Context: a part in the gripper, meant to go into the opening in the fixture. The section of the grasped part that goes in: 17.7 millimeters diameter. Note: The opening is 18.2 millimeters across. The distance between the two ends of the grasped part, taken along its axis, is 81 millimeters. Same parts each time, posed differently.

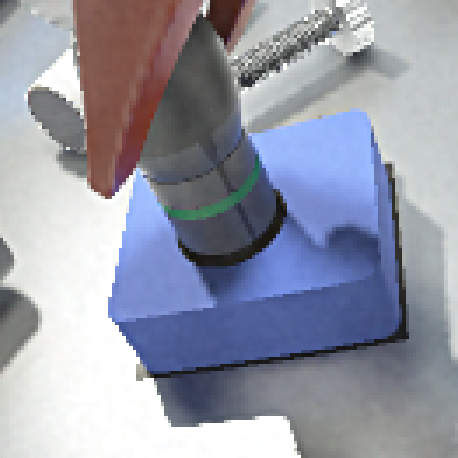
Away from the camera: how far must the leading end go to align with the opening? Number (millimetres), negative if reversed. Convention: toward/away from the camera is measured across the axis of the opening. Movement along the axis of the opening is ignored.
0.0
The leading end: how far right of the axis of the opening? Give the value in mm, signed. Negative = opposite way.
0.0

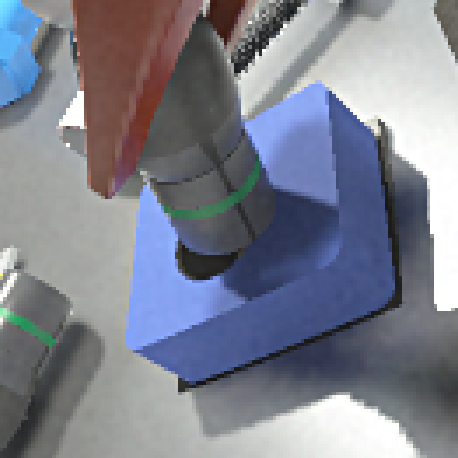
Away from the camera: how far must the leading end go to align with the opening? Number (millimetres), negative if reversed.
4.4
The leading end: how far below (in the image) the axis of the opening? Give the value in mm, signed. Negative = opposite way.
-3.0

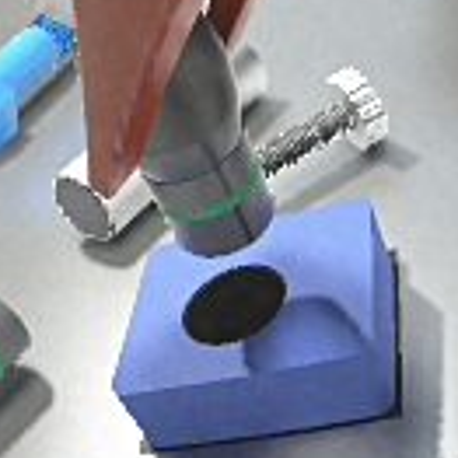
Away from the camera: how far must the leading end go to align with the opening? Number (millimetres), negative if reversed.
-2.0
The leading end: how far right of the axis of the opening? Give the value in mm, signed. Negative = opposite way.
5.2

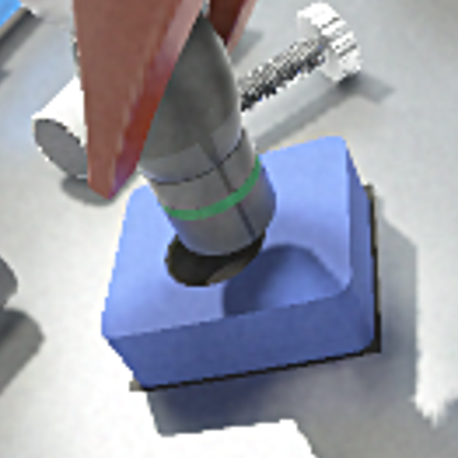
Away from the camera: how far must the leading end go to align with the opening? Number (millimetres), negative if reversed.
6.0
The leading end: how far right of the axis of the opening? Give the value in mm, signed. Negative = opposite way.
4.3

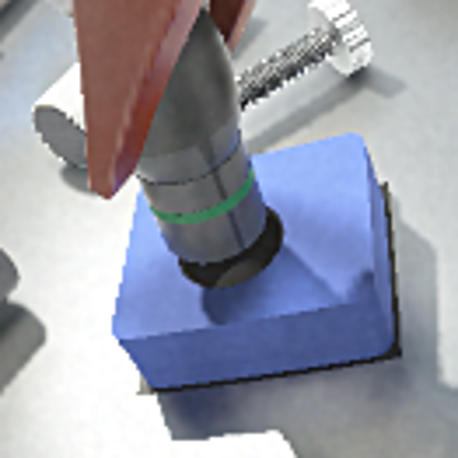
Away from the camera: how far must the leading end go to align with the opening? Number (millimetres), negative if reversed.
2.4

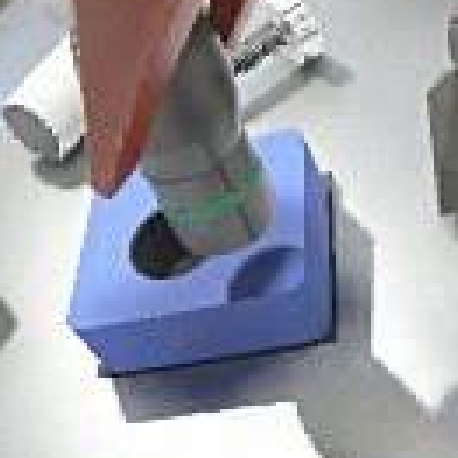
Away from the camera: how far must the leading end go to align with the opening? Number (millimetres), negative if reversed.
13.4
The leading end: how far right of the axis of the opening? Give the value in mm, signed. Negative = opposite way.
9.4

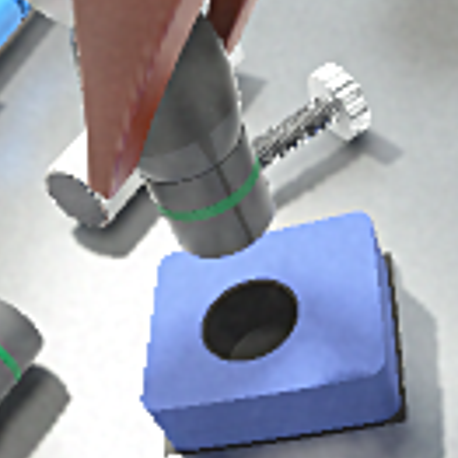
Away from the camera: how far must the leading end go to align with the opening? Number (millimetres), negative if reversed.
2.0
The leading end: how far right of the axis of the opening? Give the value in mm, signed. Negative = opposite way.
4.1

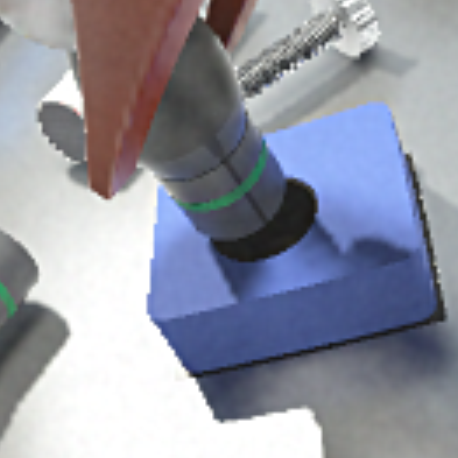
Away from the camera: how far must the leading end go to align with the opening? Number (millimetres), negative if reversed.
-2.5
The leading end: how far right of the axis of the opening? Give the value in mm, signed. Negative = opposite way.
-2.3
